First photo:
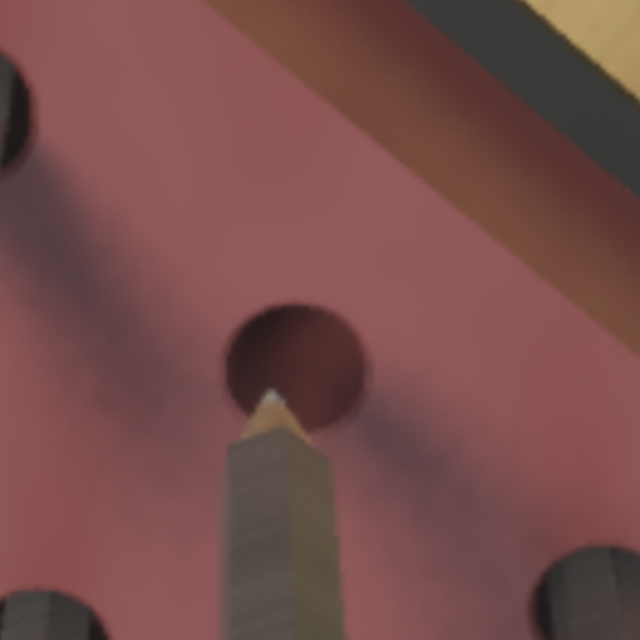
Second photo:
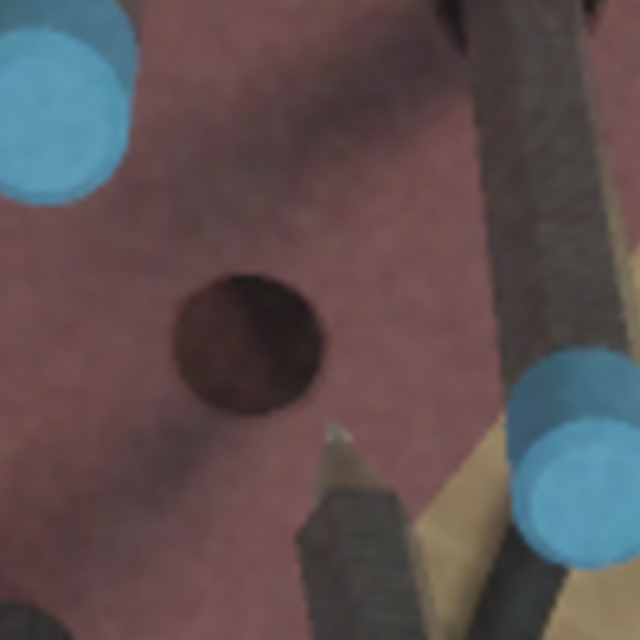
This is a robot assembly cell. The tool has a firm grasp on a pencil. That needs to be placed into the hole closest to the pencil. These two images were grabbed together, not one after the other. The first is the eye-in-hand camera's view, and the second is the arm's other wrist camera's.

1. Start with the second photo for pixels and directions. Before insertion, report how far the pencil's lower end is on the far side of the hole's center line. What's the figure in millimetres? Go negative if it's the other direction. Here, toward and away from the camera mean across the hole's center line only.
-2.6
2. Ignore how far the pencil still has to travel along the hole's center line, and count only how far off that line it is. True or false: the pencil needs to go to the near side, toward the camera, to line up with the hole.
False
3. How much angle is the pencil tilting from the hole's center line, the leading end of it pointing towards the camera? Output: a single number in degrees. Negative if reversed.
1
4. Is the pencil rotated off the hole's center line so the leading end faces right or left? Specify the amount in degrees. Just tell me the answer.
left, 5 deg
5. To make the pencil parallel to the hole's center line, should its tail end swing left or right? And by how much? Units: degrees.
left, 5 deg
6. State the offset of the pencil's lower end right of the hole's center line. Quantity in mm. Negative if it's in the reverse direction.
6.7
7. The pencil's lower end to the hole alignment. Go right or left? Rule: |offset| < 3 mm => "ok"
left
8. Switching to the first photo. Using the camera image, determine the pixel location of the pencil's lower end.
(271,396)
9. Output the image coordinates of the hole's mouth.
(295,373)
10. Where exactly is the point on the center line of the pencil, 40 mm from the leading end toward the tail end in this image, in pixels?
(280,617)
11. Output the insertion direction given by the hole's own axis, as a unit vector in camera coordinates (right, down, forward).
[0.00, -0.59, 0.80]
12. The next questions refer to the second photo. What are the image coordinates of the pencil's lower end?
(335,427)
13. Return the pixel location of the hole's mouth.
(247,350)
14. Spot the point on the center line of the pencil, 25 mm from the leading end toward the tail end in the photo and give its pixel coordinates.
(369,597)
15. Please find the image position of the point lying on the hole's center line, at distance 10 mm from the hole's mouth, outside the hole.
(245,406)
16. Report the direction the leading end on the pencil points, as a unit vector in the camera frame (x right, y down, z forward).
[-0.12, -0.63, 0.77]
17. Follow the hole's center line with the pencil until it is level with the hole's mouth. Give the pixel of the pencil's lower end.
(334,321)
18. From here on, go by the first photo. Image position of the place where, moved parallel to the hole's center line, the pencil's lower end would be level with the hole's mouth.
(272,296)
